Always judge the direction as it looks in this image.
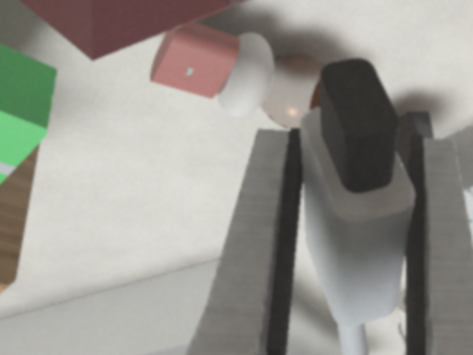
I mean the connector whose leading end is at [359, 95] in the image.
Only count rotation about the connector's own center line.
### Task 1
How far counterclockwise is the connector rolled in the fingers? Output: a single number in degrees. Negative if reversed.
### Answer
21
